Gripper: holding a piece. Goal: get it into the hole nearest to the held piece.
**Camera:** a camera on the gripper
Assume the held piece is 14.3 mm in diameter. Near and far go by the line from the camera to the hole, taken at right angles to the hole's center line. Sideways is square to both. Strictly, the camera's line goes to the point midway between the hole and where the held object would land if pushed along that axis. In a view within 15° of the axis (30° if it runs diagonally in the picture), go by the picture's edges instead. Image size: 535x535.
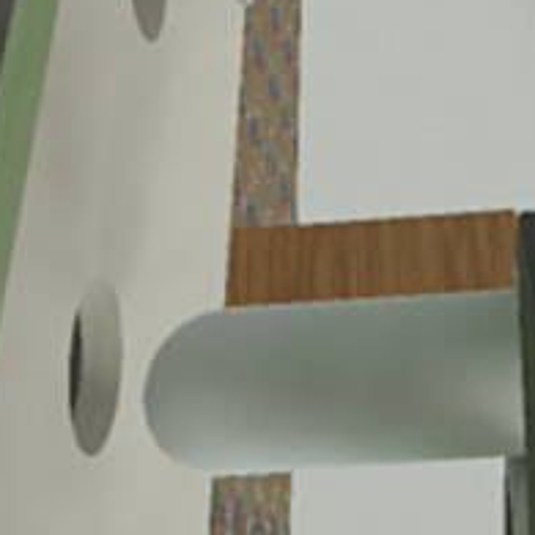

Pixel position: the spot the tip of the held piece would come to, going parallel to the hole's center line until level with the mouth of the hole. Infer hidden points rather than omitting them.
[87, 399]
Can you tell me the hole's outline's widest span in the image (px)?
183 px
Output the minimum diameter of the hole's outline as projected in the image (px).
54 px
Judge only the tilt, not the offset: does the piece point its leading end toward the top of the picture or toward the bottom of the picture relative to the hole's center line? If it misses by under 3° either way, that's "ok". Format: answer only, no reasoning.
ok
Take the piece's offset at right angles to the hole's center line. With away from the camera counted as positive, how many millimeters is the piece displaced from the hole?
-2.5 mm
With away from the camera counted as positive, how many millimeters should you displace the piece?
2.5 mm
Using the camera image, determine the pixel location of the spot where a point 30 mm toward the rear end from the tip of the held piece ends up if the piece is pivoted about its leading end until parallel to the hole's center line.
[466, 371]
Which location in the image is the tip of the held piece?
[147, 394]
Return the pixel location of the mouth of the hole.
[97, 363]
